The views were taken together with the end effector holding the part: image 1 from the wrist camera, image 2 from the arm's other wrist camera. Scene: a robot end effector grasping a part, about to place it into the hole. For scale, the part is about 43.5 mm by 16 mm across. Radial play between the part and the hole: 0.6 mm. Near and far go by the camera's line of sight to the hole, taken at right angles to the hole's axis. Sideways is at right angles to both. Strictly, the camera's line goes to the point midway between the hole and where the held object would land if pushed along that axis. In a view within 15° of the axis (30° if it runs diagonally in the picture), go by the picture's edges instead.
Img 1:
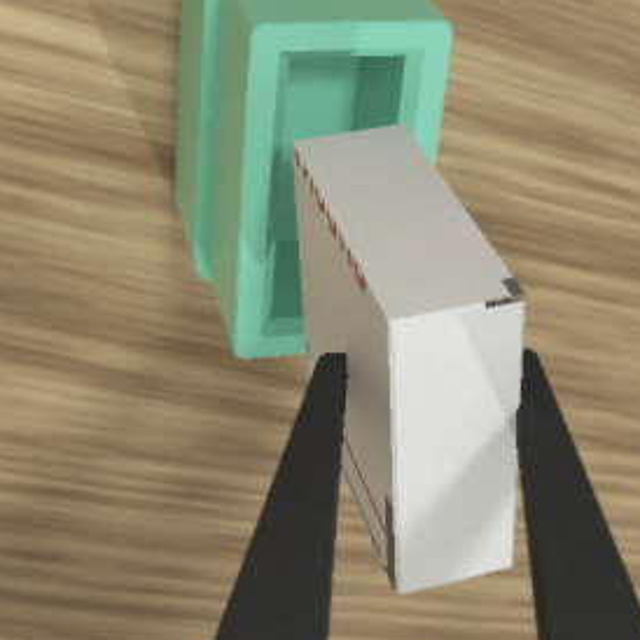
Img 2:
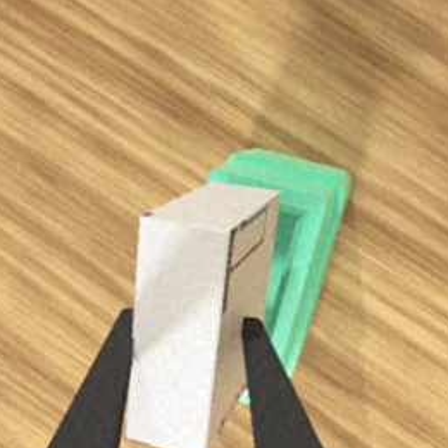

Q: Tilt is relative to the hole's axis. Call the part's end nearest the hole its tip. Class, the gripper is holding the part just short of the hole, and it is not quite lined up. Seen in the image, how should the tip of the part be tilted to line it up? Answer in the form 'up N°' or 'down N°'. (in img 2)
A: down 2°

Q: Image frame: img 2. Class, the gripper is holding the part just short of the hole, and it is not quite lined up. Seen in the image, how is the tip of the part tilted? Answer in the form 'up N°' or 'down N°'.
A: up 2°

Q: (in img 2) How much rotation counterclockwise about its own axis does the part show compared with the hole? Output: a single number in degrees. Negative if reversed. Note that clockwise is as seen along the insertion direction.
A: 7

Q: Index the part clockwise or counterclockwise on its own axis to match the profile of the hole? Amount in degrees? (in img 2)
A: 7 deg clockwise

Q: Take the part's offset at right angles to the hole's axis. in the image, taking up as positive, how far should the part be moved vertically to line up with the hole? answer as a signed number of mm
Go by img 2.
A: -6.0 mm

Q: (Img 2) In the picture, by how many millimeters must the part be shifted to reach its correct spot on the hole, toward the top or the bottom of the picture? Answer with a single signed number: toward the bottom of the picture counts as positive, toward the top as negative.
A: +6.0 mm

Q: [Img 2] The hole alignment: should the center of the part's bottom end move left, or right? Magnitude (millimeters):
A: 0.8 mm left

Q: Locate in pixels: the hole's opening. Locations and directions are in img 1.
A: (338, 199)

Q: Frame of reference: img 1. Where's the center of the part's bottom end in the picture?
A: (353, 263)

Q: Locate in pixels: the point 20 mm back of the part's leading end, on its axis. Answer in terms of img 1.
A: (394, 341)

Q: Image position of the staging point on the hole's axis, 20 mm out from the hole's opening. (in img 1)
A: (375, 274)

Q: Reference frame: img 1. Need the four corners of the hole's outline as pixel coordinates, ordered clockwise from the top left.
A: (292, 64), (409, 61), (378, 317), (273, 326)

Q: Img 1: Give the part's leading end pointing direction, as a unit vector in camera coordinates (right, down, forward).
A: [-0.31, -0.47, 0.83]

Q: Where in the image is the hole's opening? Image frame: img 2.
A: (240, 293)

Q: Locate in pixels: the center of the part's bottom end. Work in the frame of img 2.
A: (235, 278)

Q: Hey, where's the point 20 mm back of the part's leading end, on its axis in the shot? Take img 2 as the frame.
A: (212, 302)

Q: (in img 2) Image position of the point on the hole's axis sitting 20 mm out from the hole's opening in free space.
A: (220, 316)

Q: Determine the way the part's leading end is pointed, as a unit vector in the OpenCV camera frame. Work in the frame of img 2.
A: [0.30, -0.31, 0.90]

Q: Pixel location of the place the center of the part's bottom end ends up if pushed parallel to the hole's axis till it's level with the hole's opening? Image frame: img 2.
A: (243, 270)

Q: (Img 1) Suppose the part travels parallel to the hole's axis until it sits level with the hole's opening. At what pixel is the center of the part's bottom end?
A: (338, 233)

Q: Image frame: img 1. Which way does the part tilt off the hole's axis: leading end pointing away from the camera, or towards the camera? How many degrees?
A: 1 deg away
